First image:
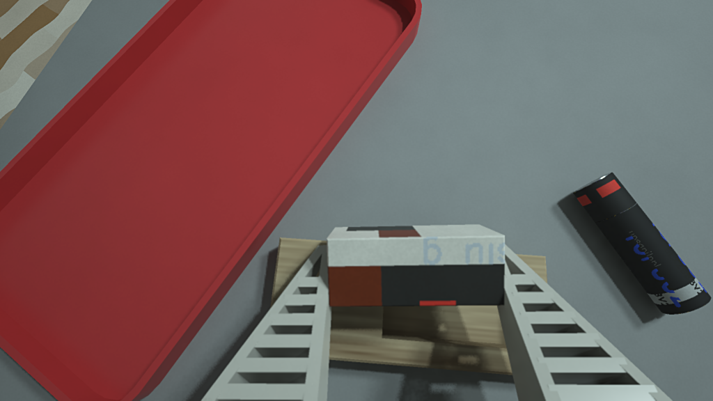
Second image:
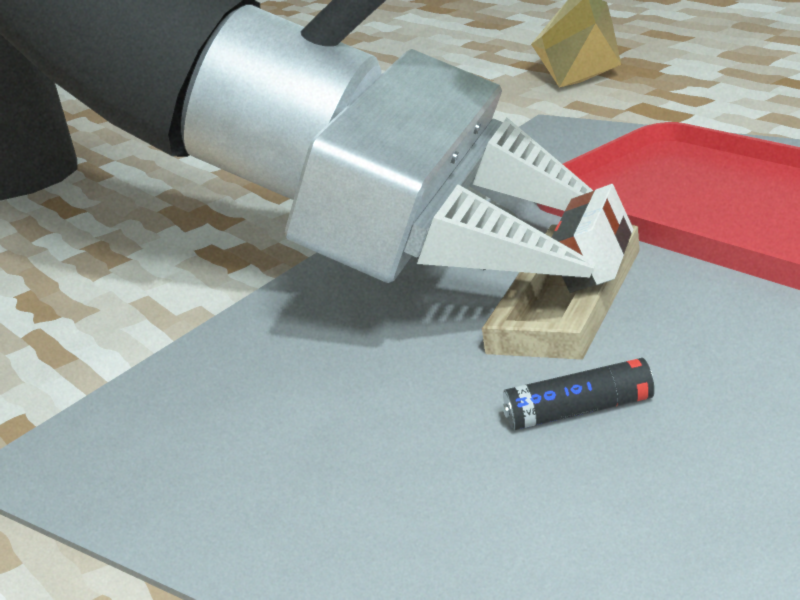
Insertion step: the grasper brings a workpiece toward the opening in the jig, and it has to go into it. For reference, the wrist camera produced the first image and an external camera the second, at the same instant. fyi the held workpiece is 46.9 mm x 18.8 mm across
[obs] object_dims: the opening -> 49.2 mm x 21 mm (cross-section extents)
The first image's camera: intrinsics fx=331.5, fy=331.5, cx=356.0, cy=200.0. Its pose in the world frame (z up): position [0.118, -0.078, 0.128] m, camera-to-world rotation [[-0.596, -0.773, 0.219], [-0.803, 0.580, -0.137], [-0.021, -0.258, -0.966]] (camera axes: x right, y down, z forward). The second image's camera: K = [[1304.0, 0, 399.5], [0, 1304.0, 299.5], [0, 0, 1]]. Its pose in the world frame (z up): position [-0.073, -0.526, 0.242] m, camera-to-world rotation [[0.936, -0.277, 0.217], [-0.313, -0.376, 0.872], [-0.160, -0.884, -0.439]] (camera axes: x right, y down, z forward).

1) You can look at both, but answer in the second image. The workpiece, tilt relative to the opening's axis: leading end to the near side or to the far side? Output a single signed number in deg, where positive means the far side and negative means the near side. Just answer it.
-6
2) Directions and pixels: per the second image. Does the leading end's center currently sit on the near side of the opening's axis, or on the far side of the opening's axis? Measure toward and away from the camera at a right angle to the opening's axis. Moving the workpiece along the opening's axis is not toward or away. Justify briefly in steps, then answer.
The second image: leading end at (602, 261), opening at (550, 291)
The first image: leading end at (406, 253), opening at (458, 310)
Let g be the gap along the axis, d the offset away from the second image's camera, and s the offset to the right in the second image
s ≈ 21.6 mm
In the second image it looks 9.3 mm out along the axis: 0.89 g + 0.45 d - 0.01 s = 9.3
In the first image it looks -18.3 mm out along the axis: 0.27 g - 0.86 d - 0.43 s = -18.3
Solving: g = 4.7 mm, d = 11.9 mm
=> Far side
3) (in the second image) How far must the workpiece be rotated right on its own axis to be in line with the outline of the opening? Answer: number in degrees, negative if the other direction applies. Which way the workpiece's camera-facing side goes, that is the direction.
-5
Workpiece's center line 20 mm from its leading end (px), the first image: (414, 270)
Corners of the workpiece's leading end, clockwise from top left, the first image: (335, 227), (478, 224), (478, 280), (337, 282)
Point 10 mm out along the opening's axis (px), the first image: (467, 312)
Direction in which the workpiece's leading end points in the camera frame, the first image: [0.05, -0.07, 1.00]
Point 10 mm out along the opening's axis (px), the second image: (547, 268)
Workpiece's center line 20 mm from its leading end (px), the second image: (582, 217)
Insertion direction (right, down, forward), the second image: [0.16, 0.88, 0.44]
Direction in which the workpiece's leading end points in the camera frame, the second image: [0.44, 0.85, 0.28]
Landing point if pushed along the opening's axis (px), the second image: (604, 271)
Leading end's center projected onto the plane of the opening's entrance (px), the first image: (405, 255)
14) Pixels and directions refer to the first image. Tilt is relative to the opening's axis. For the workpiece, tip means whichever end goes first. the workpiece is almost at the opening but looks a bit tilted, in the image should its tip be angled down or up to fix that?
its tip should be angled down.
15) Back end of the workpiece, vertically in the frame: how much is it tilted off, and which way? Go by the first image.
19°, down
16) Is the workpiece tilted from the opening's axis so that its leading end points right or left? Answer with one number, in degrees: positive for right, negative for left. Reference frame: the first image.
2
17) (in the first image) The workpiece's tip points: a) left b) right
b
